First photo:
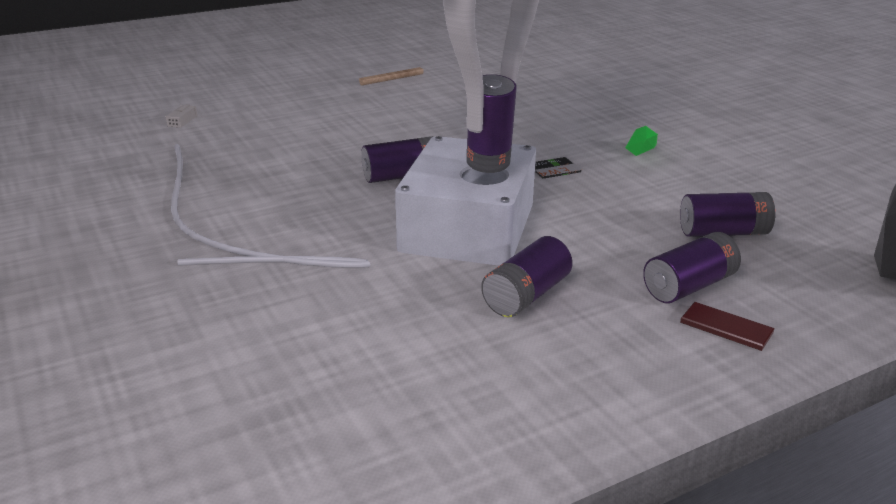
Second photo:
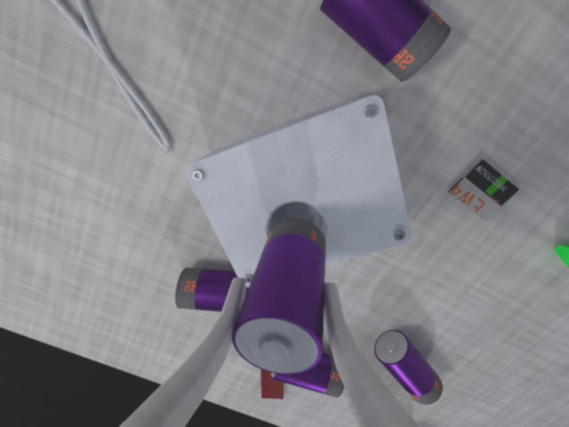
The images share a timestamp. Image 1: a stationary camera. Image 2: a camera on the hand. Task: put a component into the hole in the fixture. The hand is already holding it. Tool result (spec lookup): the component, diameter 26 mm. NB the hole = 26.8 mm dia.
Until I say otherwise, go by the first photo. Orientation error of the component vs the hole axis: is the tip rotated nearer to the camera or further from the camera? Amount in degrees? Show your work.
If it were straight, the component would be seen about 66° from end-on
It's seen about 57° from end-on
Its rear end leans 66 - 57 = 9° nearer to the camera, so its tip points further from the camera
Answer: 9 degrees further
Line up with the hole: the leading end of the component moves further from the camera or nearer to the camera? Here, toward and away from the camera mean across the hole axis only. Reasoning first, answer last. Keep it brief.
The first photo: tip at (488, 161), hole at (484, 174)
The second photo: tip at (296, 243), hole at (296, 229)
Let g be the gap along the axis, d the offset away from the first photo's camera, and s the offset to the right in the first photo
s ≈ 2.1 mm
In the first photo it looks 7.7 mm out along the axis: 0.91 g + 0.42 d = 7.7
In the second photo it looks -0.1 mm across the axis (right is positive): 0.87 d + 0.48 s = -0.1
Solving: g = 9.0 mm, d = -1.3 mm
Answer: further
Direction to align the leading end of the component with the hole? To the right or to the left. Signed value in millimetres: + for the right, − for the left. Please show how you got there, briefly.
Tip at (488, 161), hole at (484, 174)
Gap along the axis ≈ 9.1 mm
Pushed straight in, it lands at (487, 175)
Its miss has a component of 3.5 px to the right
Scale that way ≈ 1.68 px/mm
Offset = 3.5 / 1.68 = 2.1 mm
Answer: -2.1
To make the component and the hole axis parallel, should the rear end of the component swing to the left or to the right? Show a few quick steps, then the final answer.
Tip at (488, 161)
50 mm back along its center line: (493, 84)
If it were straight, that would be at (490, 79)
The difference has a component of 2.4 px to the right
At about 1.8 px/mm, that's 2.4 / 1.8 = 1.3 mm
Its rear end leans asin(1.3 / 50) = 1° that way, so its tip points to the left
Answer: left
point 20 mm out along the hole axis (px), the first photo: (485, 142)
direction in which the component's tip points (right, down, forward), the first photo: [-0.03, 0.77, 0.63]
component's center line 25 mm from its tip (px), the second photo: (288, 283)
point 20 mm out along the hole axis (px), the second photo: (296, 251)
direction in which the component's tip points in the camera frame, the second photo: [0.16, -0.46, 0.87]
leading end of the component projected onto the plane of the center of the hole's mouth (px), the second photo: (296, 233)
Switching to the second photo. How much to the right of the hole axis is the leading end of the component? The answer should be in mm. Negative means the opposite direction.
-0.1
